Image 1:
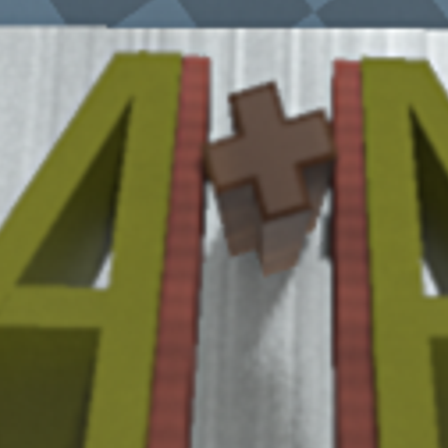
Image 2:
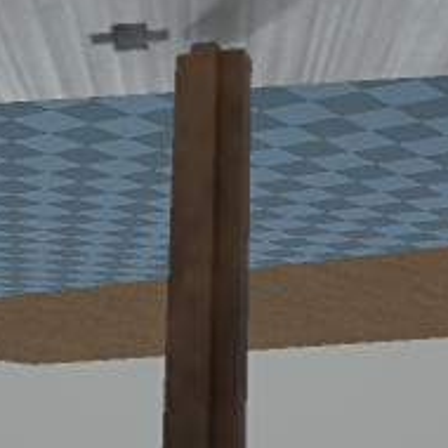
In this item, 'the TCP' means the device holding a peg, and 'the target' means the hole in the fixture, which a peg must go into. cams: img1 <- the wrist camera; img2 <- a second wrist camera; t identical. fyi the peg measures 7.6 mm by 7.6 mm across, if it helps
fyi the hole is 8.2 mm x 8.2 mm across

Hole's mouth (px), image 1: [369, 236]
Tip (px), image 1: [267, 228]
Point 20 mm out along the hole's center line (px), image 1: [359, 203]
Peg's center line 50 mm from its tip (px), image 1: [269, 167]
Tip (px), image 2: [213, 54]
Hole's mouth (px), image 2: [130, 38]
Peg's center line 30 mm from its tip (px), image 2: [207, 333]
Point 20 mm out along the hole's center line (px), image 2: [140, 221]
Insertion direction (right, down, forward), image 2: [-0.07, -0.97, 0.25]
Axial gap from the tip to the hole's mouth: 2.2 mm
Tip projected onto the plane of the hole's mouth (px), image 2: [212, 35]
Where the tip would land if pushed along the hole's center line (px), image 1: [269, 231]
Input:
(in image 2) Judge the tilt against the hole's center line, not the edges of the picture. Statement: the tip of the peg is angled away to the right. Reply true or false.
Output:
true
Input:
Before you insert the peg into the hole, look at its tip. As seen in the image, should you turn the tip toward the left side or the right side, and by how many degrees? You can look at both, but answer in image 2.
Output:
The left side, 5 degrees
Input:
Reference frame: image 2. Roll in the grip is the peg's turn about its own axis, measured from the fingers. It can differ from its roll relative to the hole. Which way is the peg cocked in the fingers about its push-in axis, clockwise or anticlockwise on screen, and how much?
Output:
anticlockwise, 18°
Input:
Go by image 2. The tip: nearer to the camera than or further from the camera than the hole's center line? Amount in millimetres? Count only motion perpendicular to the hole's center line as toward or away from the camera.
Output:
Further, 0.3 mm
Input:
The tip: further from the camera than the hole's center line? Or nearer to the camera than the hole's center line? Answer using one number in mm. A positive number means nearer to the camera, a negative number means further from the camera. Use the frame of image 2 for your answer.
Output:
-0.3
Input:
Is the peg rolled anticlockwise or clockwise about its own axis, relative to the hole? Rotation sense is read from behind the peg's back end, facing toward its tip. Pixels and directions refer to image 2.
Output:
Anticlockwise
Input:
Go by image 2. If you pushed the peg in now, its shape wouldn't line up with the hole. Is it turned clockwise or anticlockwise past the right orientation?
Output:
It's turned anticlockwise past it.
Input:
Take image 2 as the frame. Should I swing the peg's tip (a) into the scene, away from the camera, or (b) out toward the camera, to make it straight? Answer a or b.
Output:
b
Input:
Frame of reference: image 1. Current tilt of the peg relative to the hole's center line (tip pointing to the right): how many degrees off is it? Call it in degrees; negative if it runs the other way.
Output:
-5
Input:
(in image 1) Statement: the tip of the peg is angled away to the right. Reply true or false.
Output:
false
